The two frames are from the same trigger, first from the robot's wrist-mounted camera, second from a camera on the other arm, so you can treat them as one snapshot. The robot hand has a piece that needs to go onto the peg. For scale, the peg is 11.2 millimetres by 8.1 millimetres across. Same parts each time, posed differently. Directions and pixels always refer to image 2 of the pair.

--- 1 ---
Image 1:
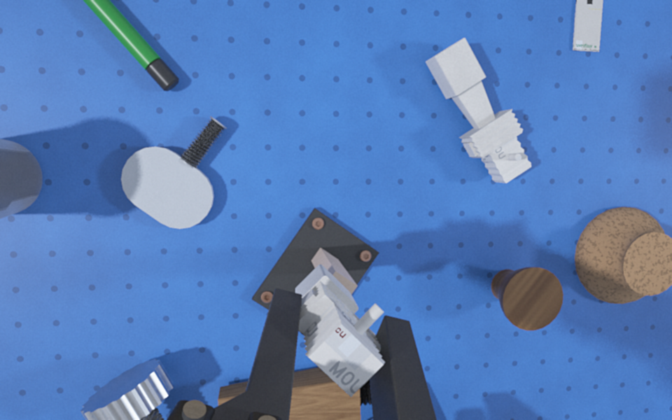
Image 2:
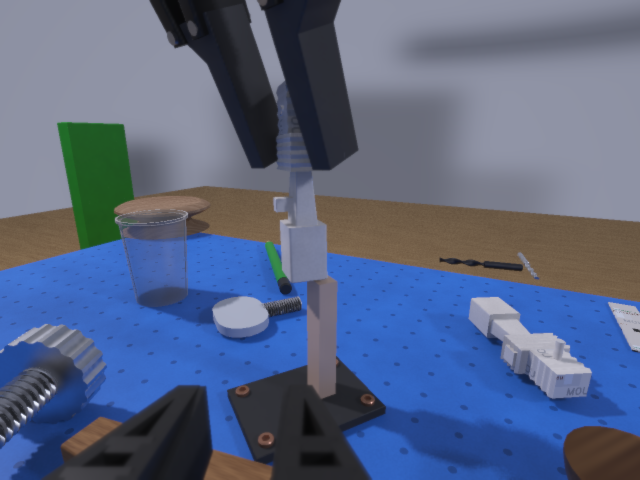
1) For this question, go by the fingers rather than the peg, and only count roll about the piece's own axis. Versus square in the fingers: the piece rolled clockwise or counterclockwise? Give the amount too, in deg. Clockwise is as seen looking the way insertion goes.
30 degrees clockwise

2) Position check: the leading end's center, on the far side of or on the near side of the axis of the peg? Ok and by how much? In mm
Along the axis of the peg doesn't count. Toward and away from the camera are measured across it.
2.3 mm to the far side

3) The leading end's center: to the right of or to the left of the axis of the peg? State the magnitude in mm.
7.3 mm left

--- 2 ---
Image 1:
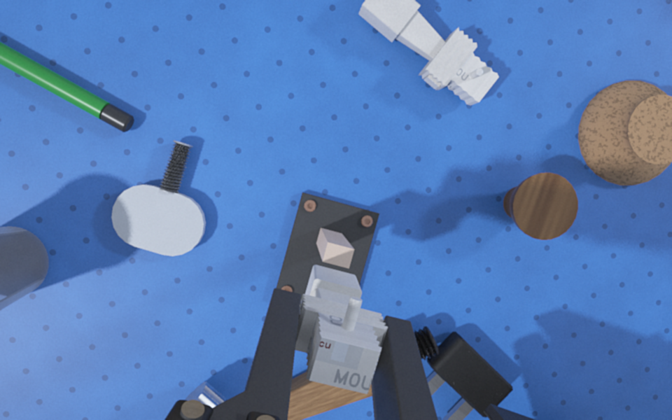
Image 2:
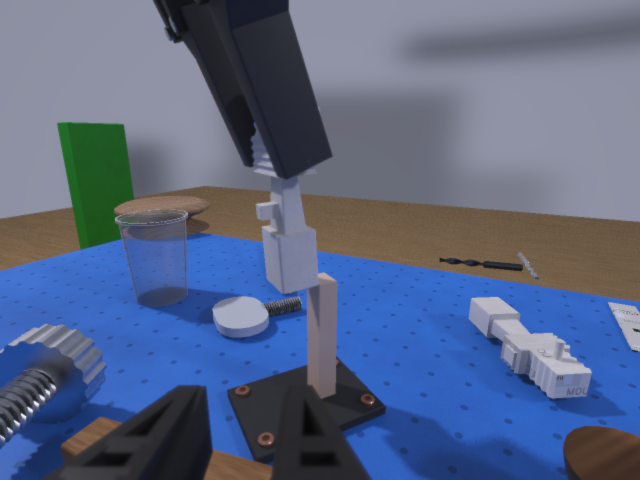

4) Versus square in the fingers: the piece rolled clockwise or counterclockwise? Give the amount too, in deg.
0 degrees

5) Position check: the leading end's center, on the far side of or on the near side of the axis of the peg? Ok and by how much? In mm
5.8 mm to the near side

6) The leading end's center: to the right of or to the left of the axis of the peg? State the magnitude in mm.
11.8 mm left

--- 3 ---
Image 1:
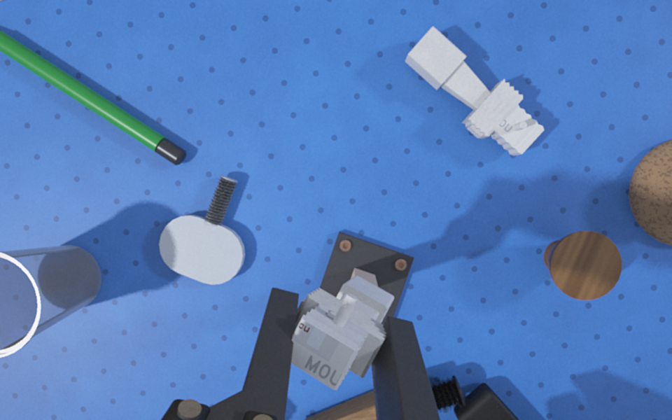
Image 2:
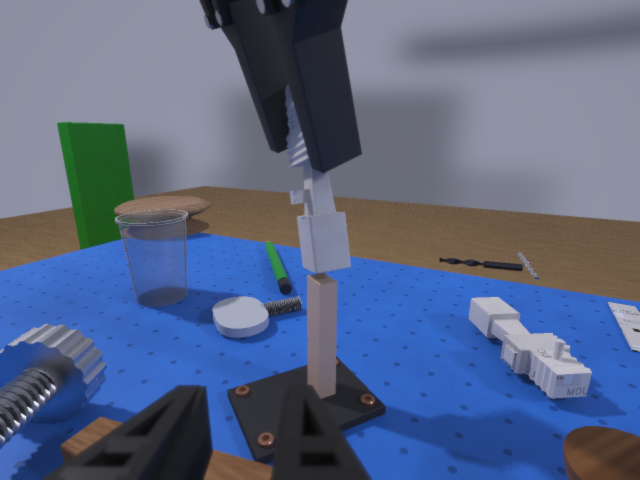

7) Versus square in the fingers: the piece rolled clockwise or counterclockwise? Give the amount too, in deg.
11 degrees clockwise

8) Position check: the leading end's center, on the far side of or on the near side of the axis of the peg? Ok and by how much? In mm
0.8 mm to the far side

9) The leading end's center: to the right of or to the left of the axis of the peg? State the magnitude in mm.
1.7 mm right

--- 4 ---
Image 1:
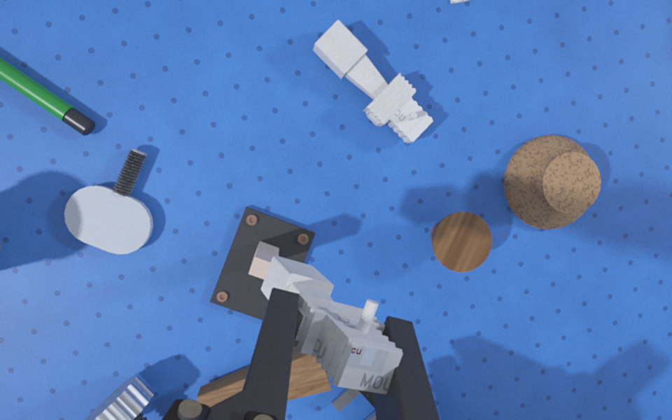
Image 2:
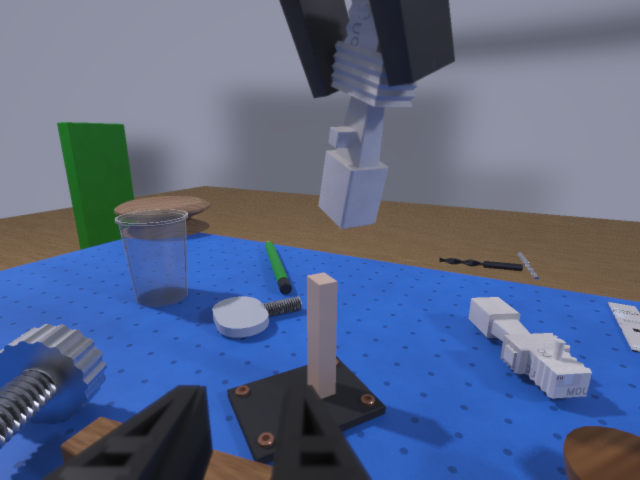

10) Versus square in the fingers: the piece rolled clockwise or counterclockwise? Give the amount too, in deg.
5 degrees clockwise

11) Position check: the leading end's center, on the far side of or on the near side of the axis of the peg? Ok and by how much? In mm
5.0 mm to the near side

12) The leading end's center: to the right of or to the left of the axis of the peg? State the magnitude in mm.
9.2 mm right
